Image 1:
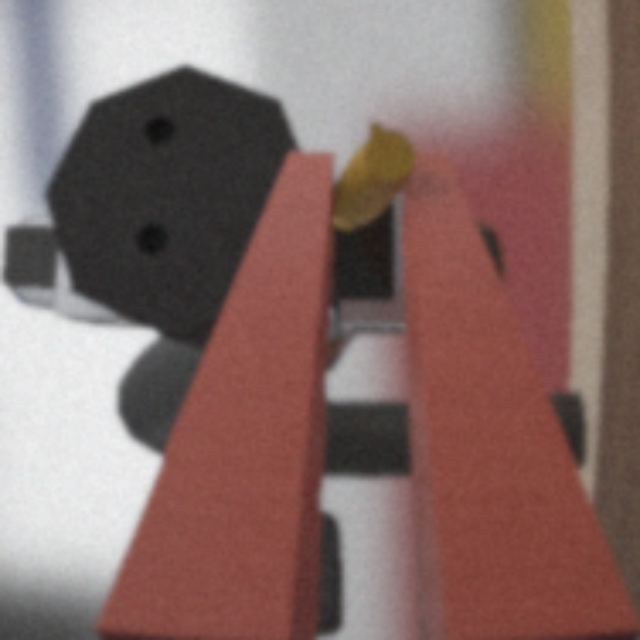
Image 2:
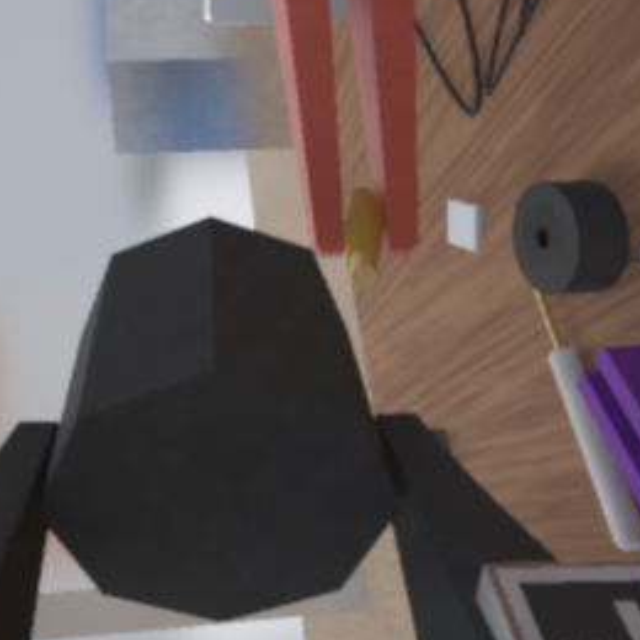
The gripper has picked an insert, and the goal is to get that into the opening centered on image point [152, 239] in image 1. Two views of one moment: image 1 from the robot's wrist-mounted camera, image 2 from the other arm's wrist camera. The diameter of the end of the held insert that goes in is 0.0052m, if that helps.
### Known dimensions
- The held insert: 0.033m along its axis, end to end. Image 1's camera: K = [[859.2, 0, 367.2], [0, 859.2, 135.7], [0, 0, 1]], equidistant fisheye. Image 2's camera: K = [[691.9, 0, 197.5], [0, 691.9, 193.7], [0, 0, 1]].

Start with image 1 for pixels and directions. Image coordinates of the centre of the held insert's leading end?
(346, 213)
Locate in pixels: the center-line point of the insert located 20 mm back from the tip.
(369, 181)
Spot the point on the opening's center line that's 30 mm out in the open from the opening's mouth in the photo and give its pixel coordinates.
(100, 197)
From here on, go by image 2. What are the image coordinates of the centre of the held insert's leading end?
(364, 276)
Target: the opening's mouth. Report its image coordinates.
(192, 296)
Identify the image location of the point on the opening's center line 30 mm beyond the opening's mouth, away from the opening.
(193, 216)
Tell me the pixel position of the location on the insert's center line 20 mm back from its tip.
(362, 226)
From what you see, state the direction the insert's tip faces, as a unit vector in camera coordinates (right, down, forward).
[-0.19, 0.45, -0.87]
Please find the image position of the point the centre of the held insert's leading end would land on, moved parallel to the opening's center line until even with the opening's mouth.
(374, 304)
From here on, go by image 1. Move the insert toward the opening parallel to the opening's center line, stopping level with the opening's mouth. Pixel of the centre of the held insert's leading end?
(347, 225)
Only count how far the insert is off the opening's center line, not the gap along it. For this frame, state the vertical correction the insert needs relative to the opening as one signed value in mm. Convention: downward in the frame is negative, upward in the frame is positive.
-2.8 mm
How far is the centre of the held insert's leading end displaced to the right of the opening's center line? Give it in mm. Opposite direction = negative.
33.3
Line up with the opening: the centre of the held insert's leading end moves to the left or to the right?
Left
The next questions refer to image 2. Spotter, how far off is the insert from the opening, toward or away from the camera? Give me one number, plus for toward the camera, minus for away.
-8.4 mm
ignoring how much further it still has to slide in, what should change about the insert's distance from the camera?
make it closer
